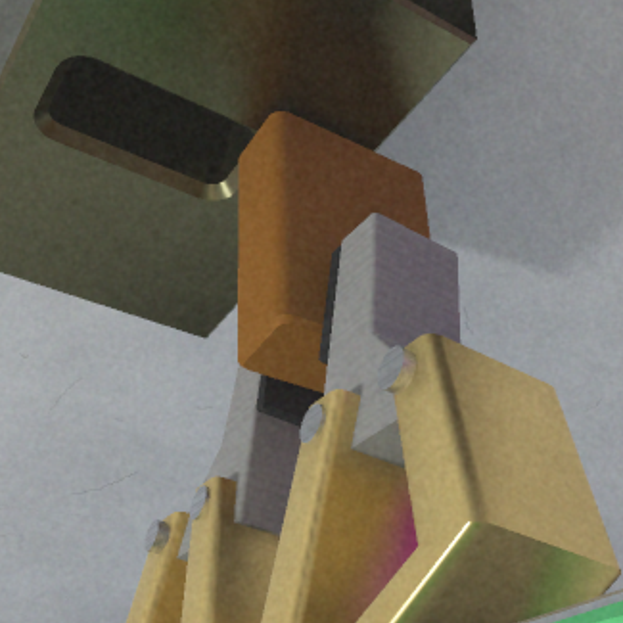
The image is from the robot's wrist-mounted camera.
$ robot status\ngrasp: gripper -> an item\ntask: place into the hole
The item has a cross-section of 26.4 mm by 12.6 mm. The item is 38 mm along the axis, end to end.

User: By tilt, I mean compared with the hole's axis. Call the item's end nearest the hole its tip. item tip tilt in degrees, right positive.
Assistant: -1.5
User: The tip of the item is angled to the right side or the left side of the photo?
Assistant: It is angled to the left side.
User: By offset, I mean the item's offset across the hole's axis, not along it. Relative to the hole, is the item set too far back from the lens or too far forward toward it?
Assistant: Too far back from the lens, 3.2 mm.
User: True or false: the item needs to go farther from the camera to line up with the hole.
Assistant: False
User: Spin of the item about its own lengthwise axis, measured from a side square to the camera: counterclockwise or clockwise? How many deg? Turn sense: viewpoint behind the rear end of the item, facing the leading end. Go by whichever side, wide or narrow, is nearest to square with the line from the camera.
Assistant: Clockwise, 34.5°
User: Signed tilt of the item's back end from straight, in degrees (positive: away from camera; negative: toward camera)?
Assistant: -1.8°
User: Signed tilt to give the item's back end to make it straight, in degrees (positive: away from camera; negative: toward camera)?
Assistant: +1.8°
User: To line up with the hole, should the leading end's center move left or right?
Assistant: Left
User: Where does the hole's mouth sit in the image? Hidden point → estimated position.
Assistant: [152, 134]
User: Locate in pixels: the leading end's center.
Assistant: [332, 166]
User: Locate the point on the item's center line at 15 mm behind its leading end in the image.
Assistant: [337, 241]
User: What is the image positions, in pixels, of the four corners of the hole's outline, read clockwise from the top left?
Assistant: [75, 60], [260, 142], [218, 197], [41, 126]
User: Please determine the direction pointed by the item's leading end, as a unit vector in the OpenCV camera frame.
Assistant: [-0.08, -0.83, 0.55]
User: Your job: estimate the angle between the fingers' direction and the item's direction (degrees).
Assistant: 9.0°
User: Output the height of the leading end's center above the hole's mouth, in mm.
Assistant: 0.5 mm
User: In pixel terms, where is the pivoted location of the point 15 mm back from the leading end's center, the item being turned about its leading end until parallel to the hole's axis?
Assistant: [334, 243]
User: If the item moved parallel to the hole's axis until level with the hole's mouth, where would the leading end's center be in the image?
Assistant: [332, 164]
